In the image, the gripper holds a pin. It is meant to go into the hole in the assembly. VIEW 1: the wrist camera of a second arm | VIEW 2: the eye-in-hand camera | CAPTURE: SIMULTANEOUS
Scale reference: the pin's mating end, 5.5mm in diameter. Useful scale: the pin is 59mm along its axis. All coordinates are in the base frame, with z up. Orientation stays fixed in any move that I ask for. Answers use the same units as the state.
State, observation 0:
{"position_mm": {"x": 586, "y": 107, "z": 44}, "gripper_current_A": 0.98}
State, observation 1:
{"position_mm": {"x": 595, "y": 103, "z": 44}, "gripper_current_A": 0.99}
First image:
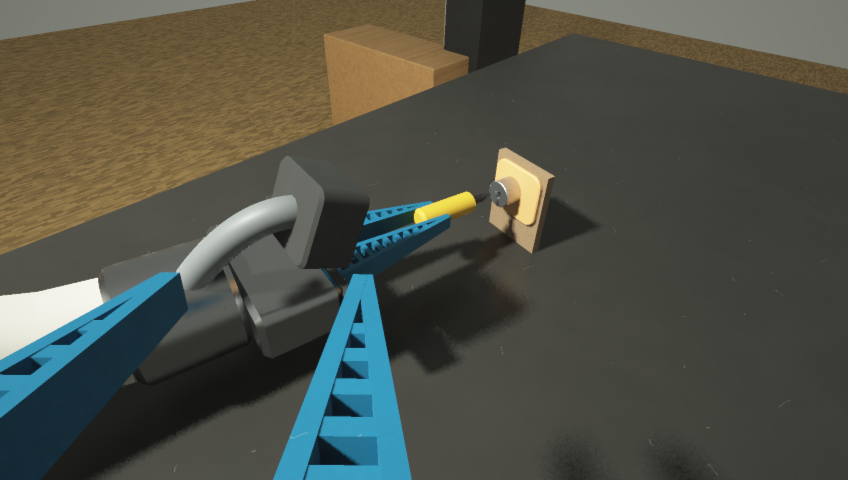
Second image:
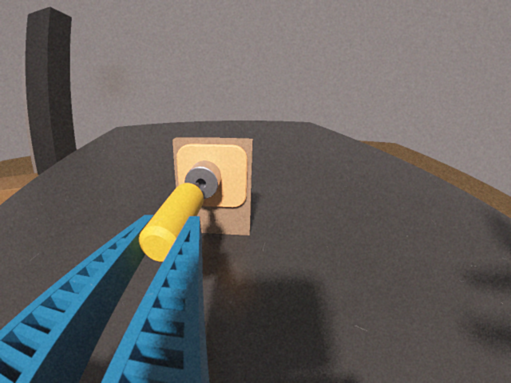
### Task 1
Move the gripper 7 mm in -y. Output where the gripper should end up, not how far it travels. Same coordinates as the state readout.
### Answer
{"x": 595, "y": 96, "z": 44}
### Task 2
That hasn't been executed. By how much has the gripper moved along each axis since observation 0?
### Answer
{"x": 9, "y": -4, "z": 0}
